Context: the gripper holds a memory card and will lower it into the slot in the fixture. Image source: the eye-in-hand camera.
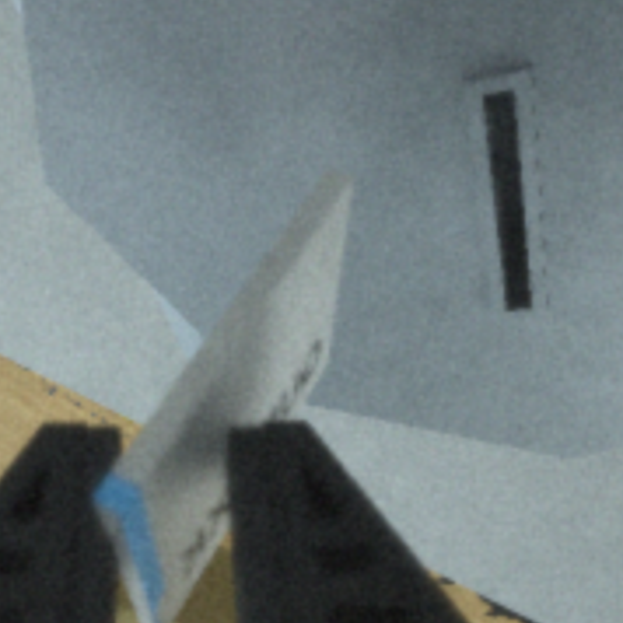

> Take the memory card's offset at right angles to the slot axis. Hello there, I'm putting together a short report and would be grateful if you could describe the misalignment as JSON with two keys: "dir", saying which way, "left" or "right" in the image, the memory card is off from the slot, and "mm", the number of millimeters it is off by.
{"dir": "left", "mm": 15.2}
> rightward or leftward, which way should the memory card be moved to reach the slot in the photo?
rightward
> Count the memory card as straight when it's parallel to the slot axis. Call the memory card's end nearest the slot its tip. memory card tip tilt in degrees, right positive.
17.4
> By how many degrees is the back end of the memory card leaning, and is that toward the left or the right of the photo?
17.4°, toward the left.
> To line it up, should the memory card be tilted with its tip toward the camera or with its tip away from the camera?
Tilt it 5.9° with its tip away from the camera.
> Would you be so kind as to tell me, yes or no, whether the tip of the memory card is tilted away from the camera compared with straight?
No
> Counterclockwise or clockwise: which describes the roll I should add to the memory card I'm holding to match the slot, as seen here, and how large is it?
Counterclockwise, 20.2°.
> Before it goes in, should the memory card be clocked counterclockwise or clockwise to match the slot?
counterclockwise
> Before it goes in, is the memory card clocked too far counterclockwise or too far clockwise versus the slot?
clockwise
